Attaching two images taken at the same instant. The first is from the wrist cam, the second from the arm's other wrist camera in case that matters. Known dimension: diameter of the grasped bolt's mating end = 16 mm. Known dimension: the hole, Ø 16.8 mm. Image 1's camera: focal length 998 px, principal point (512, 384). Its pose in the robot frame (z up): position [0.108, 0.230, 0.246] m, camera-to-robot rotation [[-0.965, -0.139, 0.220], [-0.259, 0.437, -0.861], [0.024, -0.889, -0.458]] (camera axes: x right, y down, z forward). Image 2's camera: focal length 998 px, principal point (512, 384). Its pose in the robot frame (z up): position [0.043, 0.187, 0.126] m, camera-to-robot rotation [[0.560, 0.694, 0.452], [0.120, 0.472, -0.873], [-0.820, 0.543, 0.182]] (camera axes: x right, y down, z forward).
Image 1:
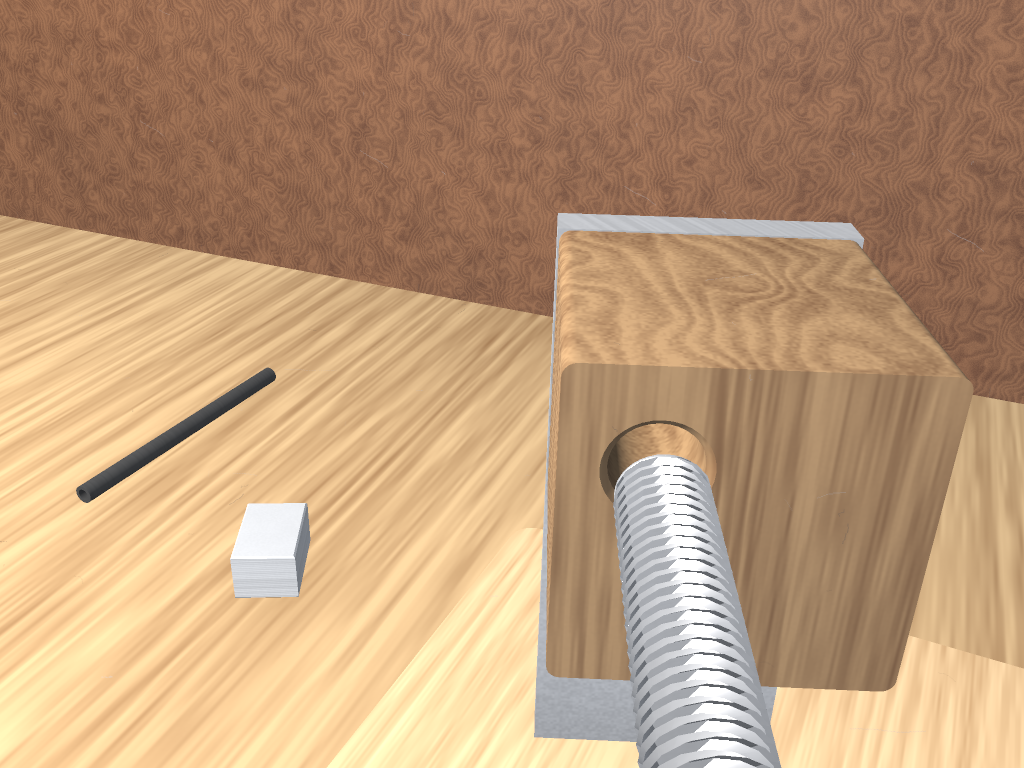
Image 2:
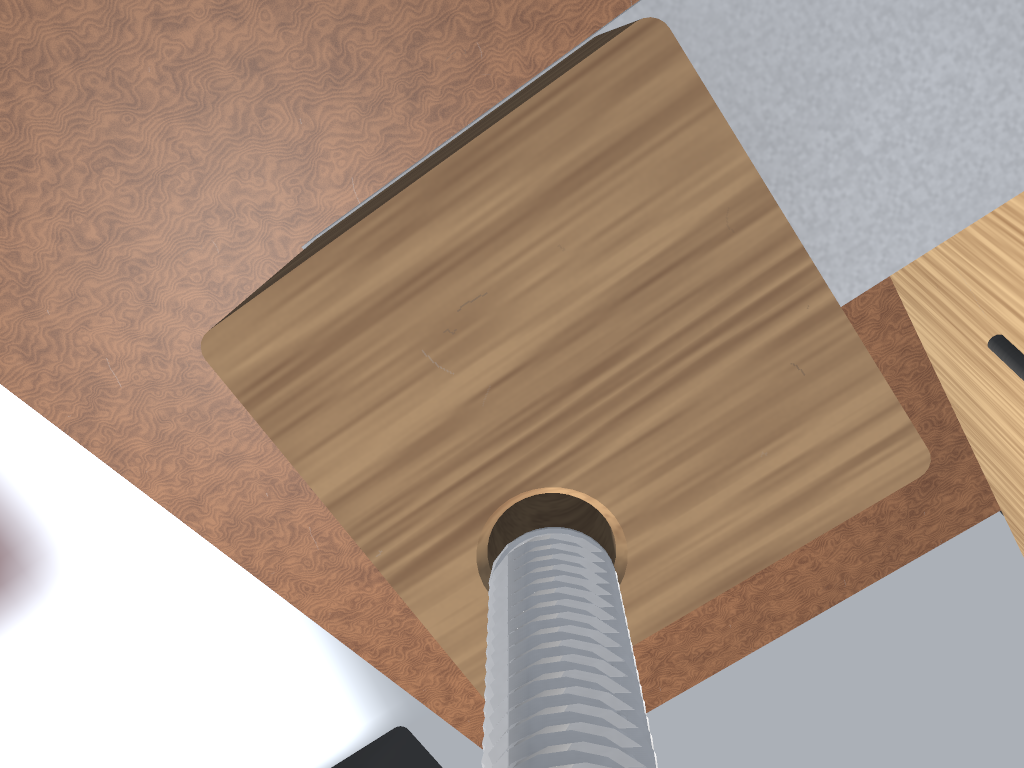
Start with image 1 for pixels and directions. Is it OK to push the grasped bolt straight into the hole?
Yes. It's lined up and straight, so push it straight in.
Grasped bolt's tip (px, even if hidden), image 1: (661, 493)
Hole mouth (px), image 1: (657, 471)
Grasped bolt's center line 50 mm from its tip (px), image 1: (703, 735)
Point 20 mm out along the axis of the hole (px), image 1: (670, 542)
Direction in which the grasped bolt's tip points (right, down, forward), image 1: [0.03, -0.47, 0.88]
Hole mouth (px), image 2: (552, 556)
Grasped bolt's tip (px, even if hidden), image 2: (553, 582)
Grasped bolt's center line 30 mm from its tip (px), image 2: (567, 737)
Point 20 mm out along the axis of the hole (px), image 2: (557, 642)
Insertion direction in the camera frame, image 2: [0.01, -0.31, 0.95]
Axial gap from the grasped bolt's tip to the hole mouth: 7 mm
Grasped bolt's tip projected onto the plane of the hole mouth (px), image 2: (552, 557)
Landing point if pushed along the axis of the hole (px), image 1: (657, 471)
